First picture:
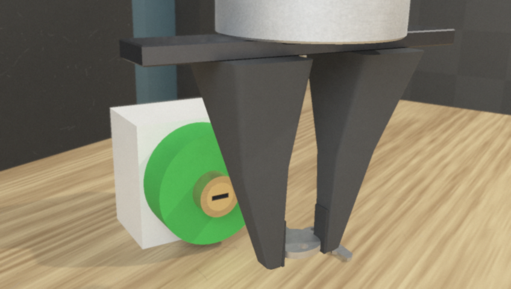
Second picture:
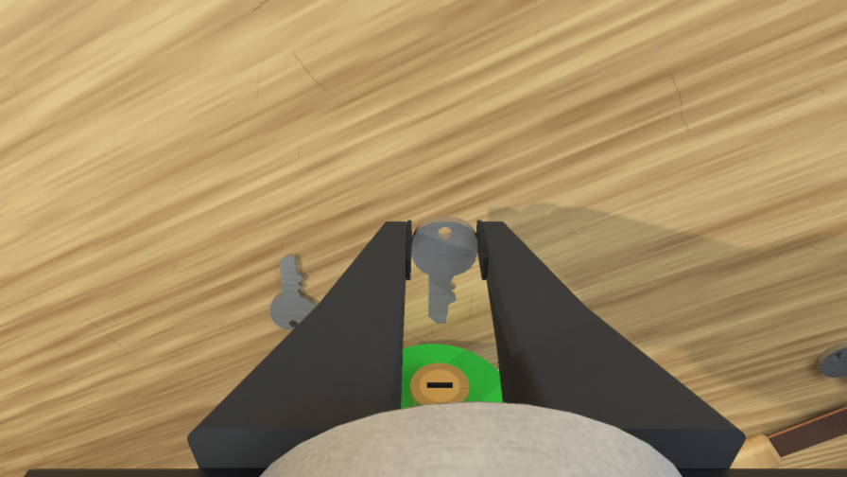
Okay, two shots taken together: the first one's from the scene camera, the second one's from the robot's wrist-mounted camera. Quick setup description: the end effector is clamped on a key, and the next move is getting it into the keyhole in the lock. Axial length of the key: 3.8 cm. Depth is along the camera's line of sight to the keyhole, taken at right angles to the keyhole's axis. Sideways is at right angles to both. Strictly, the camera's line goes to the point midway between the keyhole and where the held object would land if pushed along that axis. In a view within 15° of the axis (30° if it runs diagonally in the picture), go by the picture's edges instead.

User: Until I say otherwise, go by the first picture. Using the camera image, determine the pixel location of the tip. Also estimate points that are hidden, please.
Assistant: x=257, y=215
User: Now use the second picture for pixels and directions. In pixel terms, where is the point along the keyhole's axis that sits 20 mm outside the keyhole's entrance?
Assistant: x=441, y=345
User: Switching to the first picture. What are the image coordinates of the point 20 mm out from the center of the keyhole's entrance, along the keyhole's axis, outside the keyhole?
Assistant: x=240, y=211
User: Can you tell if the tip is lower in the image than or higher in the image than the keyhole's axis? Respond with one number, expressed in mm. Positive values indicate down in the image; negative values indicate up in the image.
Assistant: -2.9
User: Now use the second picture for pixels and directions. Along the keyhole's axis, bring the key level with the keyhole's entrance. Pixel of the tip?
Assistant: x=439, y=393
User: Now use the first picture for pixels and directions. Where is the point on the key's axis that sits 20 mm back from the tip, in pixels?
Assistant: x=282, y=234
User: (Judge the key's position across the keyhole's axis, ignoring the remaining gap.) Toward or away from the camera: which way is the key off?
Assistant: Toward the camera
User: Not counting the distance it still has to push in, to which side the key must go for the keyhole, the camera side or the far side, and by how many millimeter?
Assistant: To the far side, 2.3 mm.
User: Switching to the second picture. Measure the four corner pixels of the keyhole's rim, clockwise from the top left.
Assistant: x=426, y=382, x=452, y=382, x=452, y=388, x=426, y=387
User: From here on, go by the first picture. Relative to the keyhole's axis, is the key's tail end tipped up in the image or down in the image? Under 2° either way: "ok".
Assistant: ok
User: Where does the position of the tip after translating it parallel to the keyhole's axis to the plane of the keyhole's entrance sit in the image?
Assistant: x=220, y=189
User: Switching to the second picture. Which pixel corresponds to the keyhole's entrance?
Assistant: x=439, y=385
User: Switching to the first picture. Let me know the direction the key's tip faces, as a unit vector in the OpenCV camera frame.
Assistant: [-0.52, -0.27, 0.81]
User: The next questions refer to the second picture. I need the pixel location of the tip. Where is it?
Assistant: x=441, y=321
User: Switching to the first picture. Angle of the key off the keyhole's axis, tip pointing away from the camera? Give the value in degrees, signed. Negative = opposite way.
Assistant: 0.0
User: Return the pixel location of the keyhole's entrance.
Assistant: x=220, y=196
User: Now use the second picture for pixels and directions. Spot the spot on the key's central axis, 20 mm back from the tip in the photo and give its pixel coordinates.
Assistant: x=443, y=271
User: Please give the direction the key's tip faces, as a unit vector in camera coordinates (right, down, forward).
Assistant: [-0.01, 0.84, 0.54]
